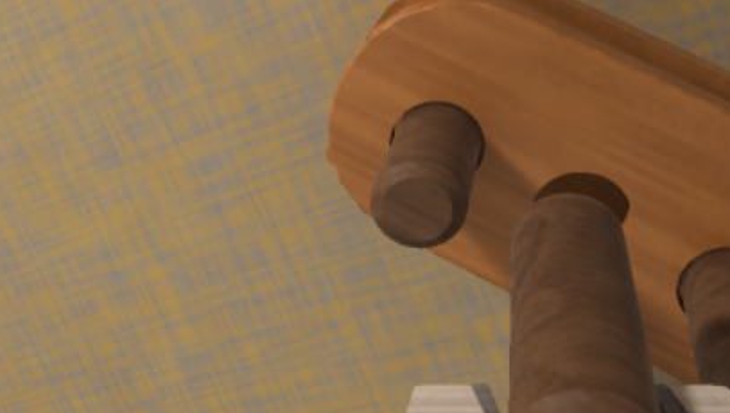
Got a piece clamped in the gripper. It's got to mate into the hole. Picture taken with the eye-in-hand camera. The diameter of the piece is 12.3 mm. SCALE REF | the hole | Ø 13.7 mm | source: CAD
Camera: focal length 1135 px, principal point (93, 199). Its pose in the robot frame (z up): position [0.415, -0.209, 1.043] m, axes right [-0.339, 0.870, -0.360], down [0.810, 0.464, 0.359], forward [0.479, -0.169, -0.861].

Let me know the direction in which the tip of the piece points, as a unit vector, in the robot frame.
[0.01, -0.03, -1.00]
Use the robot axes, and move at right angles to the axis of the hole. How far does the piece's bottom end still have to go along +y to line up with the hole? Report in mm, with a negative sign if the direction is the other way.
6.6
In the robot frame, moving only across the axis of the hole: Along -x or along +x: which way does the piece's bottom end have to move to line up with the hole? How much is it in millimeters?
7.9 mm +x
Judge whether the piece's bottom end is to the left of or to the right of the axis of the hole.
Left
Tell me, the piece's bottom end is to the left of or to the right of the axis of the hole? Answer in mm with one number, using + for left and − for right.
1.6
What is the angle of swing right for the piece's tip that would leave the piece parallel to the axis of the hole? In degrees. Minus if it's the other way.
2
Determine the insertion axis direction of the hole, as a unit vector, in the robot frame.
[0.00, 0.00, -1.00]
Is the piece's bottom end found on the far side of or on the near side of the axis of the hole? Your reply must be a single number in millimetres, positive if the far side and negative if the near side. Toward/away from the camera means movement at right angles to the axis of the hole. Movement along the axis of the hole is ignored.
-10.2
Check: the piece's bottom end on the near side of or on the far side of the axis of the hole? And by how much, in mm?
10.2 mm to the near side
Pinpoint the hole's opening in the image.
(580, 216)
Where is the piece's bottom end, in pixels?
(566, 236)
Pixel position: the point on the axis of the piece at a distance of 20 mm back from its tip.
(573, 312)
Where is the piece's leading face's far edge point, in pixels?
(567, 270)
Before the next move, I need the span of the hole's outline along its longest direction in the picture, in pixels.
102
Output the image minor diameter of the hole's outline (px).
87
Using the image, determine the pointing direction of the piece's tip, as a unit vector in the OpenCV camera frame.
[0.33, -0.36, 0.87]
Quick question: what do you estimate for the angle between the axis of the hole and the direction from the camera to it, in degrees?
22
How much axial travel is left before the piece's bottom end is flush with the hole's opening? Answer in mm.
31.7 mm
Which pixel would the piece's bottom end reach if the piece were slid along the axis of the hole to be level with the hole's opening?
(566, 150)
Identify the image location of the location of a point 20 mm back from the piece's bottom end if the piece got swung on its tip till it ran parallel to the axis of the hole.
(566, 311)
